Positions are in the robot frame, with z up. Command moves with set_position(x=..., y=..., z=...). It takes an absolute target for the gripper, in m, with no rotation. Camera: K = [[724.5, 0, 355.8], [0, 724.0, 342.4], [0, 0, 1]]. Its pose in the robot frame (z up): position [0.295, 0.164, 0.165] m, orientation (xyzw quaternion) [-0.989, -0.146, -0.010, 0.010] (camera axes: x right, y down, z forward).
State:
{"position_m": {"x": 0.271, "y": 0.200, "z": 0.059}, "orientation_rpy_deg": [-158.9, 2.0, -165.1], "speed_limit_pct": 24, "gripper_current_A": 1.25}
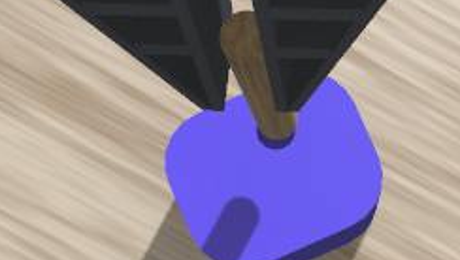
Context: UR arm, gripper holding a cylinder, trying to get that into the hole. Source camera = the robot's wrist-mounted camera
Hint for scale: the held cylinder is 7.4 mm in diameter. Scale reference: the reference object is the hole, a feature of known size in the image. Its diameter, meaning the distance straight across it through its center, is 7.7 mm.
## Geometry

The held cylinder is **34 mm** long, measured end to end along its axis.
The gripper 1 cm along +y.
set_position(x=0.271, y=0.210, z=0.059)
